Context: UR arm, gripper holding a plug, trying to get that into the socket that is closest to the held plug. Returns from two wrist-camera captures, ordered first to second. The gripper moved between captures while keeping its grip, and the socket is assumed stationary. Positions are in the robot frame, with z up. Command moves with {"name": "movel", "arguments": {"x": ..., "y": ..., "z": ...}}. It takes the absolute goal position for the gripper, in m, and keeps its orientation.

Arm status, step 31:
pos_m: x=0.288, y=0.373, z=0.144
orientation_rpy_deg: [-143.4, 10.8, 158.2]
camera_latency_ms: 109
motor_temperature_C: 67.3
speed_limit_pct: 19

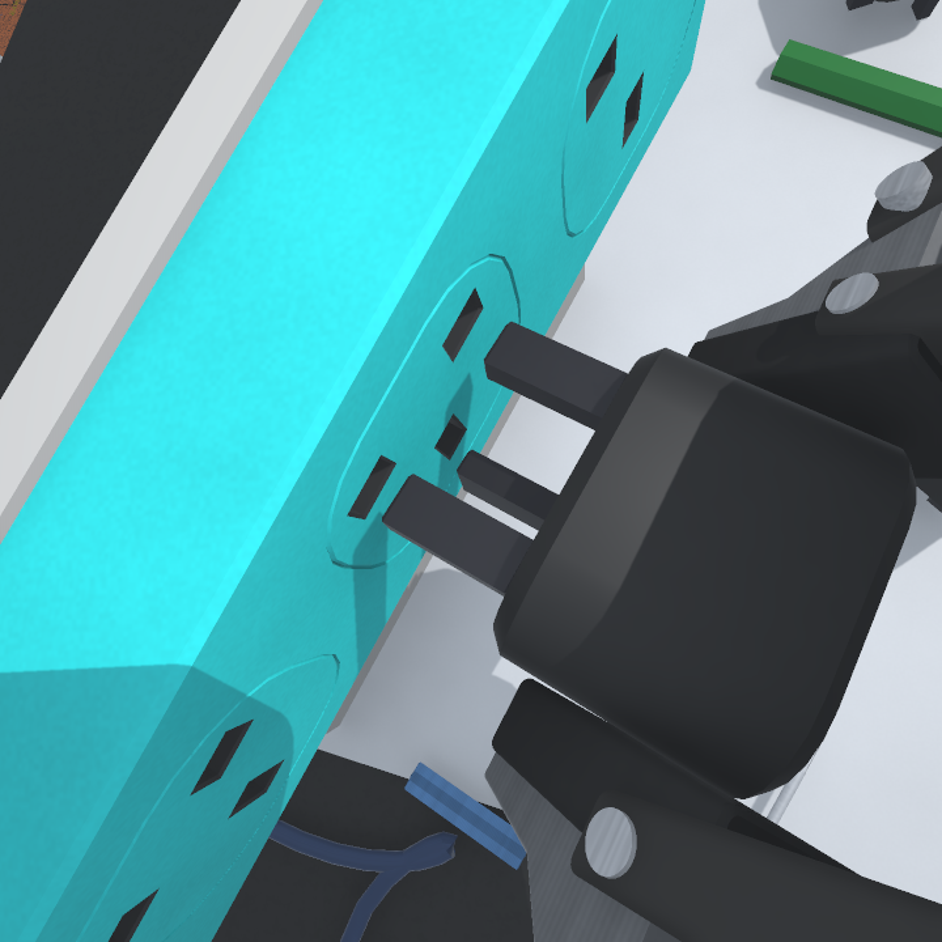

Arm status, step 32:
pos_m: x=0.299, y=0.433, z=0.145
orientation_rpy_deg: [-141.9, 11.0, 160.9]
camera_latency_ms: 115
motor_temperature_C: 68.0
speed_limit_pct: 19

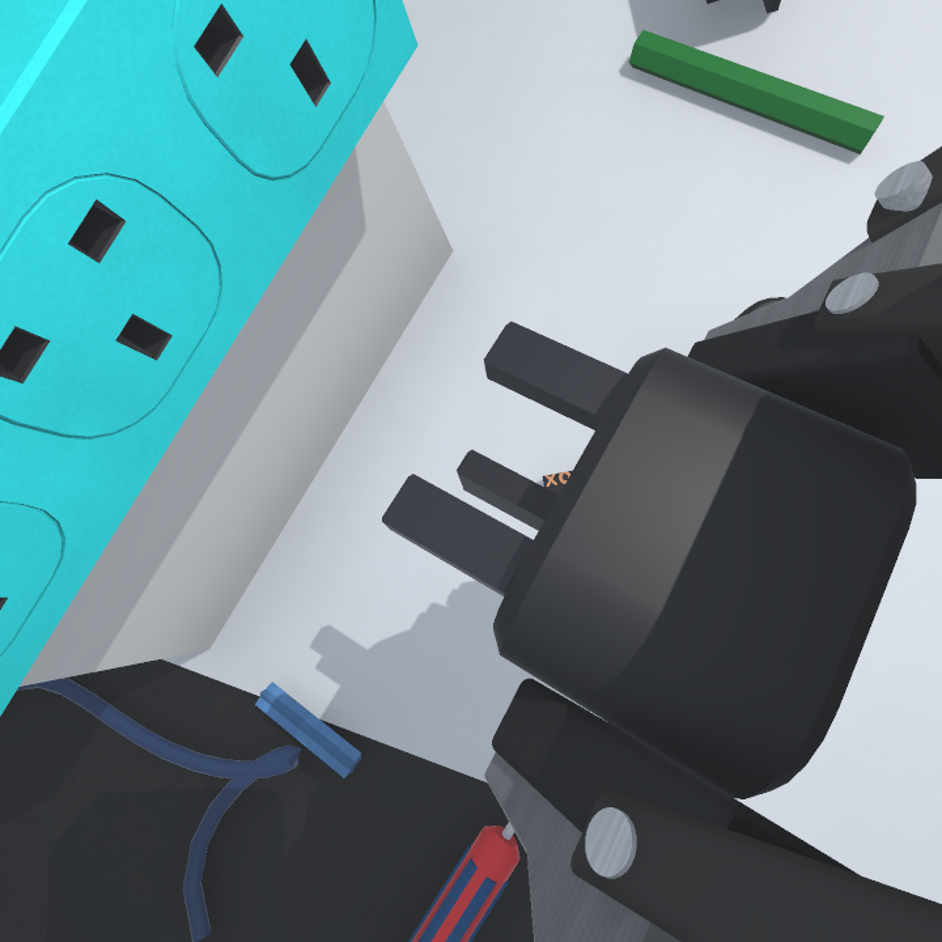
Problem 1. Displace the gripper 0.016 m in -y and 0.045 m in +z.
{"name": "movel", "arguments": {"x": 0.299, "y": 0.417, "z": 0.190}}
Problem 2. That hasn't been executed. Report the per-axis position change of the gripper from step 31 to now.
x=0.011, y=0.060, z=0.001
